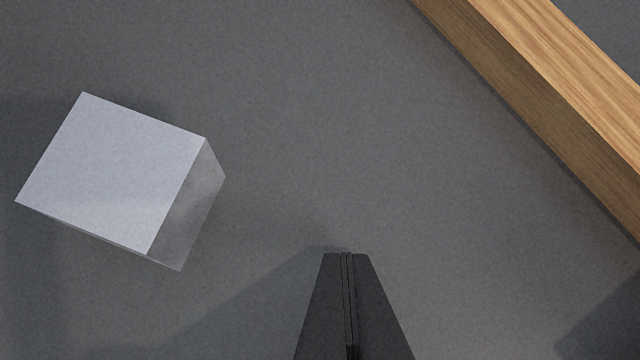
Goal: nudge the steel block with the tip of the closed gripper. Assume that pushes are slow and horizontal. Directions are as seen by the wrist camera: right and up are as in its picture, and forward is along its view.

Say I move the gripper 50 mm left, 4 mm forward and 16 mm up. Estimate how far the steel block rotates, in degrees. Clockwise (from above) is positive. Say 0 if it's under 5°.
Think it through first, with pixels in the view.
The push goes from (345, 260) to (181, 206).
In the view, it goes mostly left.
The center of mass is at (134, 187). Projected to the push's height, it's at (144, 195).
The push's line passes through the center of mass.
Pushing left, through the center of mass, slides it with almost no turn.
Answer: 0
